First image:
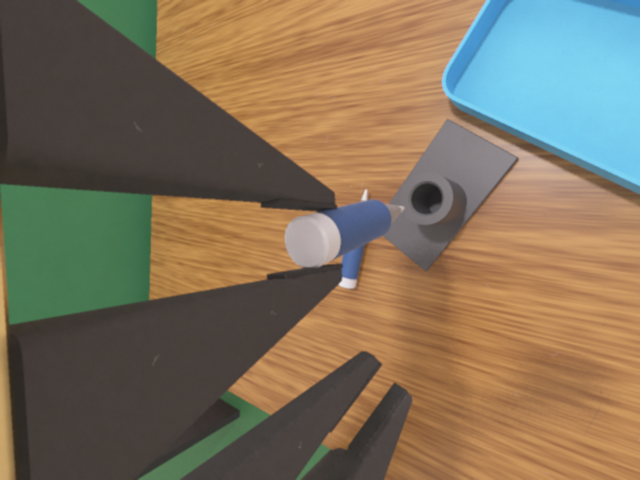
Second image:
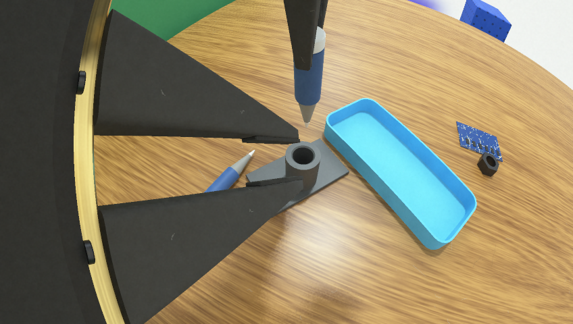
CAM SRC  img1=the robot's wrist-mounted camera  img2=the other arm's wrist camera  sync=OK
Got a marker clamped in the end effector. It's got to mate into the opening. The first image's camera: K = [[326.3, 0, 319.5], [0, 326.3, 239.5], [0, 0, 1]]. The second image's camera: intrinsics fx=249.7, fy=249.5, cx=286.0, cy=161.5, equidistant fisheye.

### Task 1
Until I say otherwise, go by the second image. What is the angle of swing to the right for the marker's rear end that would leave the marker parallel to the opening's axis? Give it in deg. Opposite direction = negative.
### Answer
2
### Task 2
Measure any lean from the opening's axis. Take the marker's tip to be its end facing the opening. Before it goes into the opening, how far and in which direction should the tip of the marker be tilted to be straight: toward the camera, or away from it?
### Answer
10° toward the camera
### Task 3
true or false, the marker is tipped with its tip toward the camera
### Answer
false
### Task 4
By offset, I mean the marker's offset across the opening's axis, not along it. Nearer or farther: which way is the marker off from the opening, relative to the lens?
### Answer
Nearer
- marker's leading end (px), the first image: (402, 208)
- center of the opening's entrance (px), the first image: (425, 198)
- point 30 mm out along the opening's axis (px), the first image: (410, 195)
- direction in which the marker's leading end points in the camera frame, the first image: [0.55, -0.20, 0.81]
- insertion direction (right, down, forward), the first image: [0.58, -0.03, 0.82]
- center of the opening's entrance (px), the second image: (303, 154)
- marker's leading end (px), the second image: (306, 126)
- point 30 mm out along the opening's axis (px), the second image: (304, 135)
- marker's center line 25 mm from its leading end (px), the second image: (307, 108)
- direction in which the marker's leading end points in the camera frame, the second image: [0.05, 0.43, 0.90]
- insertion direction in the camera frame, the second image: [0.00, 0.57, 0.82]
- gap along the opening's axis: 52.6 mm
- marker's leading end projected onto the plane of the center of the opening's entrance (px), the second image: (303, 162)
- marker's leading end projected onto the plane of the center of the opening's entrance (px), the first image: (430, 211)
